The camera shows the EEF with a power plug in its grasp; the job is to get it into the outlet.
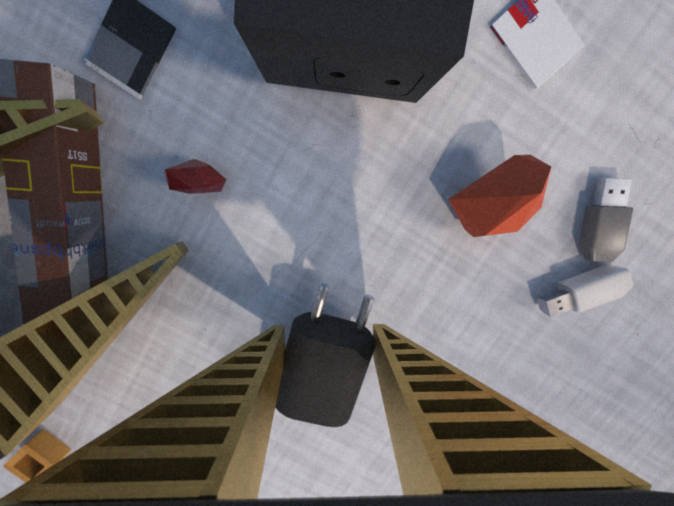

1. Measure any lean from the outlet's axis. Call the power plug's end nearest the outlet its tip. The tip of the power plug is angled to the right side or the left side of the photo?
It is angled to the right side.

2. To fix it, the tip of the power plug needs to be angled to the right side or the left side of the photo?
It needs to be angled to the left side.

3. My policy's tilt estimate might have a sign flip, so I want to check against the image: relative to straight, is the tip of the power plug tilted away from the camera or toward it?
The tip is tilted toward the camera.

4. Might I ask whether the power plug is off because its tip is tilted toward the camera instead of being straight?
Yes

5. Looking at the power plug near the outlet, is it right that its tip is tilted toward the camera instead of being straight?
Yes

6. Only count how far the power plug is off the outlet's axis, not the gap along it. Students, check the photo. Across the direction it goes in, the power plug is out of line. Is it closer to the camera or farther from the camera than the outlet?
Farther

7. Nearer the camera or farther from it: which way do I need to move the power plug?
Nearer the camera.

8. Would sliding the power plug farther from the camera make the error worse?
Yes

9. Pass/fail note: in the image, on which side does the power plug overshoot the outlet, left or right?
Right

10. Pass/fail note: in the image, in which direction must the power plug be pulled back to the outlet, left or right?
Left

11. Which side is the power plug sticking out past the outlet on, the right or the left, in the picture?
right
